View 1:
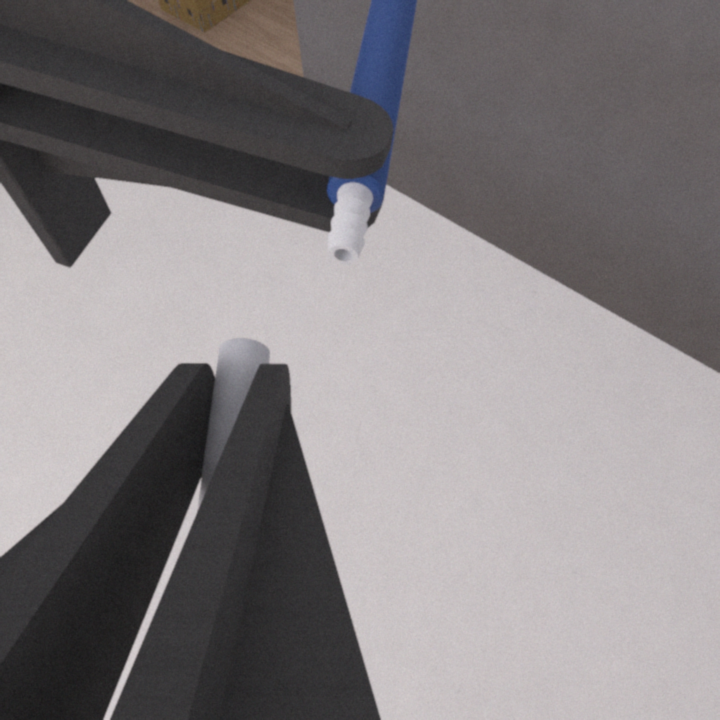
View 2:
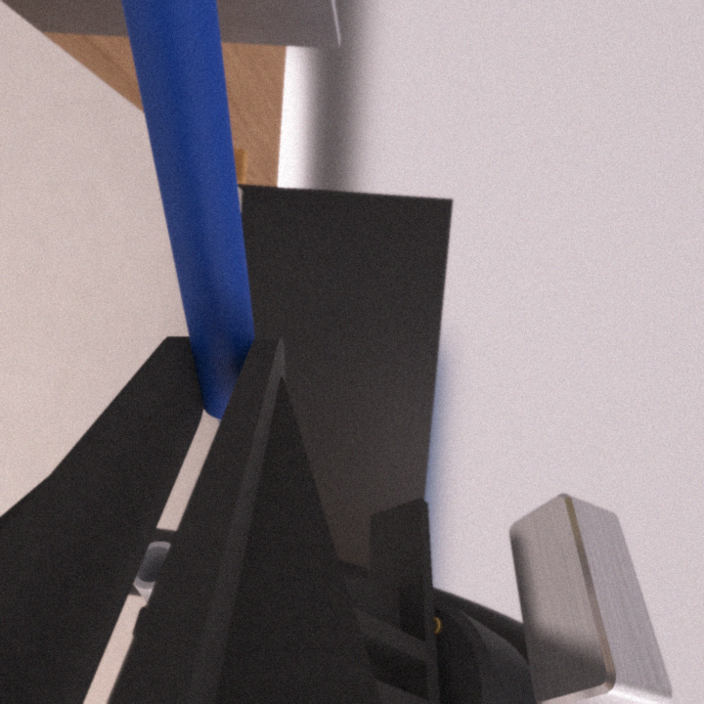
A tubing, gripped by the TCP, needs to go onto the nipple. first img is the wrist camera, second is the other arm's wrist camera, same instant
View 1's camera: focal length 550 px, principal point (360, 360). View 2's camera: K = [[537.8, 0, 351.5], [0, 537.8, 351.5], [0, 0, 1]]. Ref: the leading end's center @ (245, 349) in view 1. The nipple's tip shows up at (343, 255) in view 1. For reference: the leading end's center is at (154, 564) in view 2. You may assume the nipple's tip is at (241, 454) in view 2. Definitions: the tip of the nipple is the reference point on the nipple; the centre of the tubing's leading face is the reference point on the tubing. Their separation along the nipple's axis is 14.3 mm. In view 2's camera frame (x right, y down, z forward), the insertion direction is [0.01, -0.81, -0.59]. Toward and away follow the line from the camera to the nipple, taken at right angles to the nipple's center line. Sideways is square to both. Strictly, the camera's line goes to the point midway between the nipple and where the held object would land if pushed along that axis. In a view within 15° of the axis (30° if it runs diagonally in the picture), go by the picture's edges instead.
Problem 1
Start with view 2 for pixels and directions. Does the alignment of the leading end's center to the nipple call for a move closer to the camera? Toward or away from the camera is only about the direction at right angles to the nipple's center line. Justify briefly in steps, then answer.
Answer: View 2: leading end at (154, 564), nipple at (241, 454)
View 1: leading end at (245, 349), nipple at (343, 255)
Let g be the gap along the axis, d the offset away from view 2's camera, and s the offset to the right in view 2
s ≈ -22.0 mm
In view 2 it looks 18.5 mm out along the axis: 0.7 g - 0.71 d - 0.09 s = 18.5
In view 1 it looks 22.4 mm out along the axis: 0.79 g + 0.19 d - 0.59 s = 22.4
Solving: g = 14.2 mm, d = -9.3 mm
Answer: no
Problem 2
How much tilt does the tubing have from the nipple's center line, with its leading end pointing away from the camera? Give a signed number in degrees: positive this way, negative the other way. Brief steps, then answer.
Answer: Leading end at (154, 564)
10 mm back along its center line: (165, 584)
If it were straight, that would be at (163, 590)
The difference has a component of 5.2 px farther from the camera
At about 4.04 px/mm, that's 5.2 / 4.04 = 1.3 mm
Its rear end leans asin(1.3 / 10) = 7° that way, so its leading end points closer to the camera
Answer: -7
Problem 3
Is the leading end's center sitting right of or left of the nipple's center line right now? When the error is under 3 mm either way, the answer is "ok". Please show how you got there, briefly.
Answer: Leading end at (154, 564), nipple at (241, 454)
Gap along the axis ≈ 14.3 mm
Pushed straight on, it lands at (138, 520)
Its miss has a component of 114.7 px left
Scale that way ≈ 5.22 px/mm
Offset = 114.7 / 5.22 = 22.0 mm
Answer: left
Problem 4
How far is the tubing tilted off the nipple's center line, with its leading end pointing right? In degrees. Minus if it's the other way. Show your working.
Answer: Leading end at (154, 564)
10 mm back along its center line: (165, 584)
If it were straight, that would be at (163, 590)
The difference has a component of 3.2 px right
At about 5.03 px/mm, that's 3.2 / 5.03 = 0.6 mm
Its rear end leans asin(0.6 / 10) = 3° that way, so its leading end points left
Answer: -3
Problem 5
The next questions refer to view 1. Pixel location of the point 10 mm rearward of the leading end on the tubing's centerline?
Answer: (239, 395)
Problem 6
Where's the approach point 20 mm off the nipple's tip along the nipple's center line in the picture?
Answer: (324, 347)
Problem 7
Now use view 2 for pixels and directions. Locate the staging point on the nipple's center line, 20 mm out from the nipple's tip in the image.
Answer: (250, 513)
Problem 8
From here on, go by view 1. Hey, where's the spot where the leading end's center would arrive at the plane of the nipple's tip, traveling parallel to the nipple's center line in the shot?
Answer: (261, 292)
